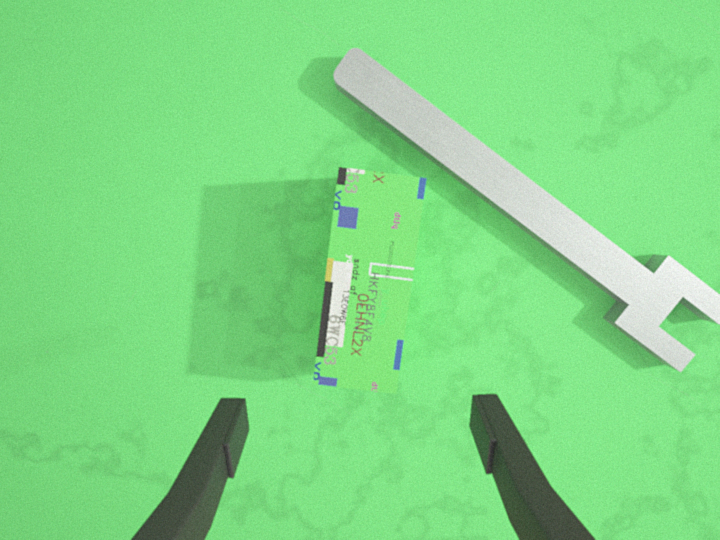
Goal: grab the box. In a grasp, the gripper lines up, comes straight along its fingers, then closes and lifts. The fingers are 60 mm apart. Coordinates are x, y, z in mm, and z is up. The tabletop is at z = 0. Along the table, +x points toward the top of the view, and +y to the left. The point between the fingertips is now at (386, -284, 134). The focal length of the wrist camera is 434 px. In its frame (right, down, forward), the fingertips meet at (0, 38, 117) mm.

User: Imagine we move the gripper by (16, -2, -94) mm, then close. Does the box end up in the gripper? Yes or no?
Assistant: Yes

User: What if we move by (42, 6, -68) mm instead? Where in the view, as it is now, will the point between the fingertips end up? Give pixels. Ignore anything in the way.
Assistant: (344, 243)

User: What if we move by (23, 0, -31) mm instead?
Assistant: (358, 305)

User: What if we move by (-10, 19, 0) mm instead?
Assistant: (288, 448)

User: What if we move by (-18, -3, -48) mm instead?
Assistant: (366, 404)
